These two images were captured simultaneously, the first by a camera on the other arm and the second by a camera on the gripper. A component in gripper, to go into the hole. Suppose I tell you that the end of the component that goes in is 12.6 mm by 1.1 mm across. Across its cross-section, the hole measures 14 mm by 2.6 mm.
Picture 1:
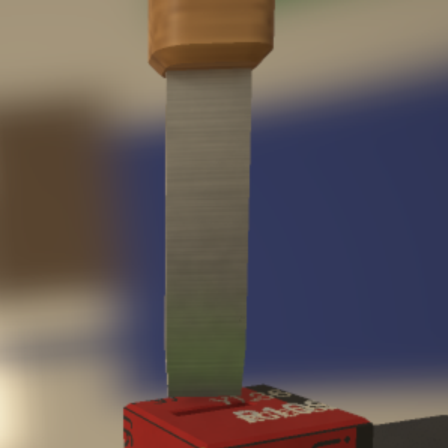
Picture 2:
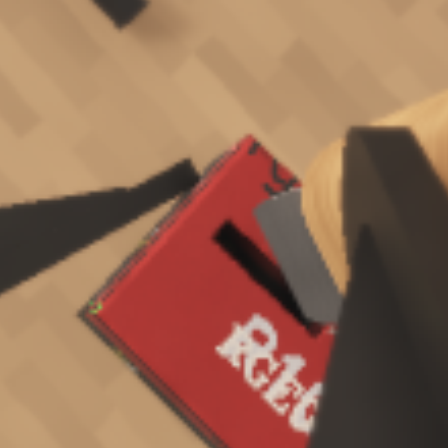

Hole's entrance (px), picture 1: (212, 407)
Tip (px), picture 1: (204, 396)
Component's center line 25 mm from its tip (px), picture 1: (206, 239)
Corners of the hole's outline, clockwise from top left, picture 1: (169, 411), (244, 400), (254, 404), (178, 415)
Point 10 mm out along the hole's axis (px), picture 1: (212, 346)
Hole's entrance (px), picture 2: (272, 278)
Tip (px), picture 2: (280, 262)
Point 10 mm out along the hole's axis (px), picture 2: (287, 275)
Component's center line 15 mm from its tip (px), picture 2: (311, 257)
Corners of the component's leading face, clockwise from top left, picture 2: (251, 210), (256, 207), (310, 315), (305, 317)
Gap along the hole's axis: 1.6 mm
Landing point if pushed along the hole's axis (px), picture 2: (278, 262)
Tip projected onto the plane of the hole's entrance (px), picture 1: (204, 405)
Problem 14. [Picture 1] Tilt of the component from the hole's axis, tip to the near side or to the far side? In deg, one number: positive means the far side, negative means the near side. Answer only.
-2.1
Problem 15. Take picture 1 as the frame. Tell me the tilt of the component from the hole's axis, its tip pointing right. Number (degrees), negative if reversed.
-0.7
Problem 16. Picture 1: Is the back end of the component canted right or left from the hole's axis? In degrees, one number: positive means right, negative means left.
+0.7
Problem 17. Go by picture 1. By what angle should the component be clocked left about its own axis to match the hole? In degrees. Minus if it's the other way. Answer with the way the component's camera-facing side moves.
-21.0
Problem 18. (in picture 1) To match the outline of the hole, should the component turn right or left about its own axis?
Right
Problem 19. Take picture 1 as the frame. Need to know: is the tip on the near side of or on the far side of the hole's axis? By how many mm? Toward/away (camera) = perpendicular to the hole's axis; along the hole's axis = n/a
1.0 mm to the far side
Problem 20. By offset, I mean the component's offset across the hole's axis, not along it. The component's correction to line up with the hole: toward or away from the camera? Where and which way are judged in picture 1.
Toward
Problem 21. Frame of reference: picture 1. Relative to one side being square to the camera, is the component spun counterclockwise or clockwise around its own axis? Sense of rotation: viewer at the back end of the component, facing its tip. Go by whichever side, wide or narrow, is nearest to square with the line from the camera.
Counterclockwise
